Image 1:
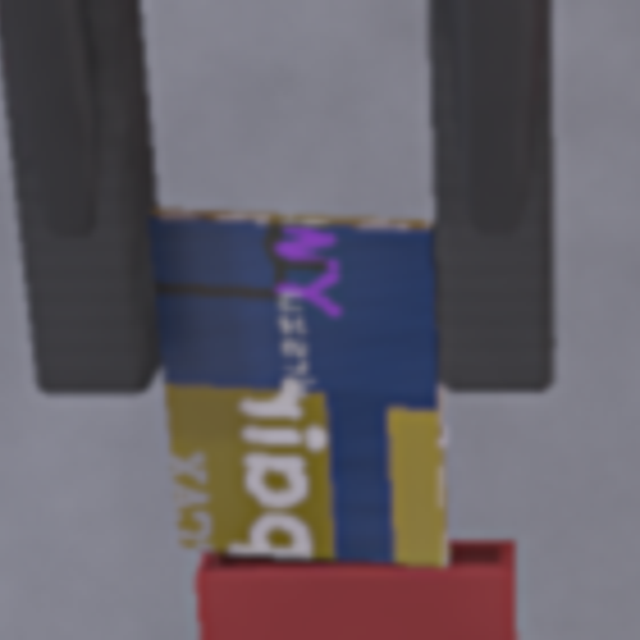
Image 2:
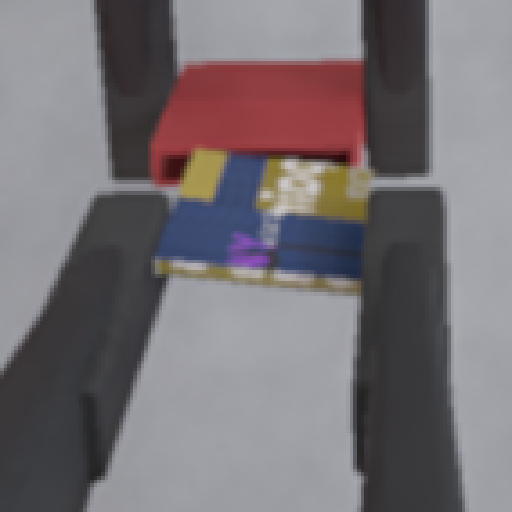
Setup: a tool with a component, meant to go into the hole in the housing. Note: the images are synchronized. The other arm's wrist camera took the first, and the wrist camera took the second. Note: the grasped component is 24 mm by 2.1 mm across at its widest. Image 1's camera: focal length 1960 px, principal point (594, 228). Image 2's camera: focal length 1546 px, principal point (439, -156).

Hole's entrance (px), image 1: (357, 554)
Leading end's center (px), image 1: (314, 552)
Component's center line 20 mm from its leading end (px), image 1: (300, 349)
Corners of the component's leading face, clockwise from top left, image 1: (187, 537), (449, 555), (444, 568), (179, 549)
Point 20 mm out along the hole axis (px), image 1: (346, 347)
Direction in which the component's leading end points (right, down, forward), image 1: [0.00, 0.92, 0.38]
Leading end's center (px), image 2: (283, 166)
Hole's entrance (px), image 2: (255, 166)
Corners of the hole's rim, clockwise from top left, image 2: (159, 155), (349, 152), (350, 176), (161, 179)
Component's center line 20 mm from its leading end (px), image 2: (268, 231)
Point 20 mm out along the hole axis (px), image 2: (237, 236)
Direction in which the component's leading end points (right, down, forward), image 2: [-0.01, -0.19, 0.98]
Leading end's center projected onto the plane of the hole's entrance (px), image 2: (283, 165)
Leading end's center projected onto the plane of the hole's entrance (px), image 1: (314, 554)

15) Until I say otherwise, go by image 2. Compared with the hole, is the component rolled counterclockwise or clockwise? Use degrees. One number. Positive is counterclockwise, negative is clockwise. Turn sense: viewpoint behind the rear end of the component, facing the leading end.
-8

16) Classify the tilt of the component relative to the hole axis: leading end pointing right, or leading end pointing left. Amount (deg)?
1° right

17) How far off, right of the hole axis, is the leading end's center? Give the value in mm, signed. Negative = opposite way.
3.7

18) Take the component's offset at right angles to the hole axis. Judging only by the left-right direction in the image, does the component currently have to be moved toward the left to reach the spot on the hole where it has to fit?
Yes

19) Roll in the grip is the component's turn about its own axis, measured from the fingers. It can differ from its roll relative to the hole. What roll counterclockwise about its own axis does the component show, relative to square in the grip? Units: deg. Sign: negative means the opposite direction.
-8

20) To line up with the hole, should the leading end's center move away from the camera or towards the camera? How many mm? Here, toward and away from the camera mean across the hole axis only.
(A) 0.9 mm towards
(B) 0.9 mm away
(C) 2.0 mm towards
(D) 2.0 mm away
B

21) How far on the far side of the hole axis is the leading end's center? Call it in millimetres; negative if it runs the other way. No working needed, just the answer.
-0.9
